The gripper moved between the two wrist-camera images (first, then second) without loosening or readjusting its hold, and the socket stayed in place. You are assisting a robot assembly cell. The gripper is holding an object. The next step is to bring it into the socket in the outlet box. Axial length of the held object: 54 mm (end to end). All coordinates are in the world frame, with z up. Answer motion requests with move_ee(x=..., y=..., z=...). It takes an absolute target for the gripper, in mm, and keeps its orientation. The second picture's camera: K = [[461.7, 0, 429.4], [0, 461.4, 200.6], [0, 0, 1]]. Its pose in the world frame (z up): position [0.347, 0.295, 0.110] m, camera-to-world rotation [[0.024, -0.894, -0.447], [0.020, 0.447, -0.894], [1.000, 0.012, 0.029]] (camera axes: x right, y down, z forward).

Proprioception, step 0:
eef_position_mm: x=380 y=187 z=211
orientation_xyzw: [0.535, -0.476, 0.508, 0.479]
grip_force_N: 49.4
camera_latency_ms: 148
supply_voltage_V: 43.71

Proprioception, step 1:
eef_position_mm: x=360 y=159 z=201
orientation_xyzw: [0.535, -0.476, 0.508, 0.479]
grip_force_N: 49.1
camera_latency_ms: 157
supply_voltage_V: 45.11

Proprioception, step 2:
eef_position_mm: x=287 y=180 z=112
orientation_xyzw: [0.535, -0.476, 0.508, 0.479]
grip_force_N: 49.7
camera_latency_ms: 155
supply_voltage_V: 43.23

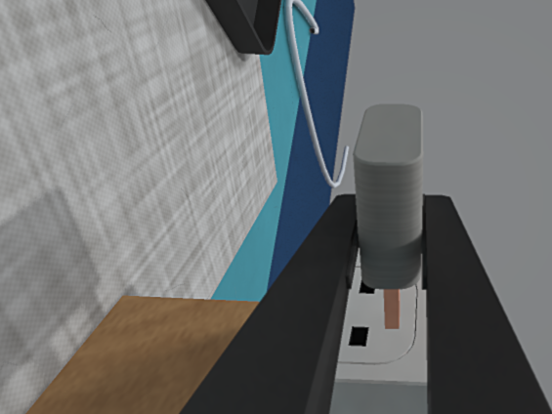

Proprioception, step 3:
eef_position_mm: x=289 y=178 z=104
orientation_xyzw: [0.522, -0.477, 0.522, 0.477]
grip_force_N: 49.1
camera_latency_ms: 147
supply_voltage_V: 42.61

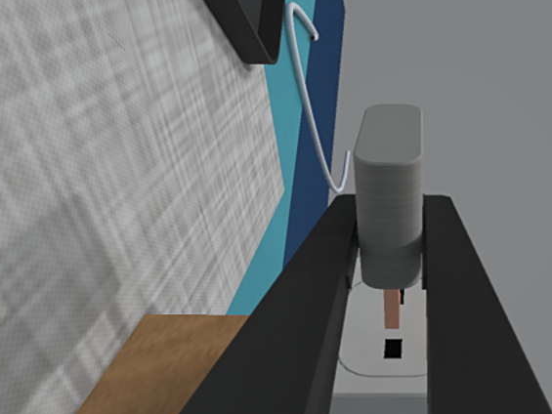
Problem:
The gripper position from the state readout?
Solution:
x=289 y=178 z=104

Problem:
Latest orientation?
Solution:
[0.522, -0.477, 0.522, 0.477]
